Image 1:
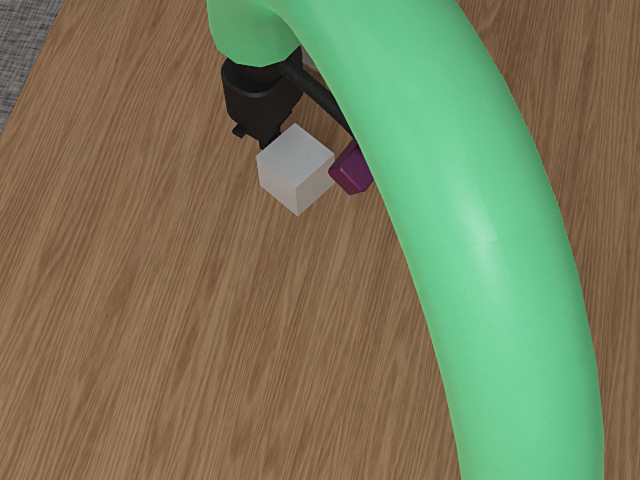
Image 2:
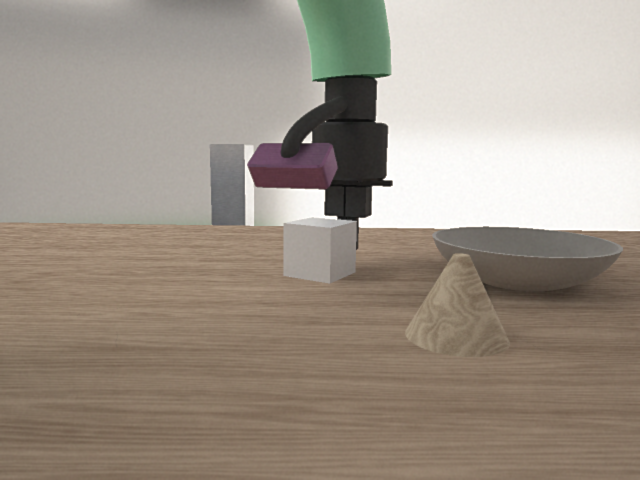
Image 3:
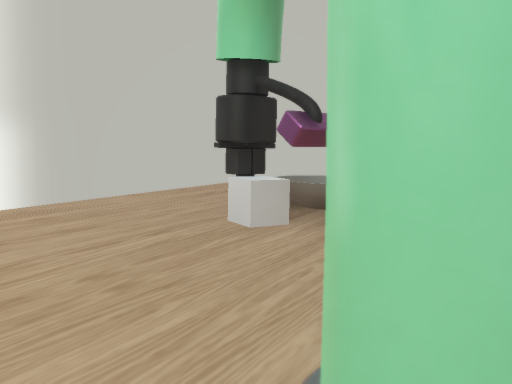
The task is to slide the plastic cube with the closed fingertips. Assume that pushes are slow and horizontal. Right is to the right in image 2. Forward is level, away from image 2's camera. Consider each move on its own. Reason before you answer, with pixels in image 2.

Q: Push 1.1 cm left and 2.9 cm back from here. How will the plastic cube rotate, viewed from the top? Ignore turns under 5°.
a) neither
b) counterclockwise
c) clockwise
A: Center of mass: (320, 248)
Path: (347, 250) to (337, 256)
Looking along the push, its line passes 1.4 cm left of the center of mass.
Pushing on the left turns it clockwise.
Answer: c

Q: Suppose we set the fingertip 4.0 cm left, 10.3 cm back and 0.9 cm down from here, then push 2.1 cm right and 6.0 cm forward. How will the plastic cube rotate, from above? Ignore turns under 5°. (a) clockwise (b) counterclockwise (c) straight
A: Center of mass: (320, 248)
Path: (303, 285) to (328, 268)
Looking along the push, its line passes 1.1 cm right of the center of mass.
Pushing on the right turns it counterclockwise.
Answer: b

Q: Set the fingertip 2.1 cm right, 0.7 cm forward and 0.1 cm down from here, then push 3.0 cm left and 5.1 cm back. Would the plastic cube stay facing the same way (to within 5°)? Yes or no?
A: Center of mass: (320, 248)
Path: (367, 250) to (339, 260)
Looking along the push, its line passes 2.1 cm left of the center of mass.
Pushing on the left turns it clockwise.
Answer: No
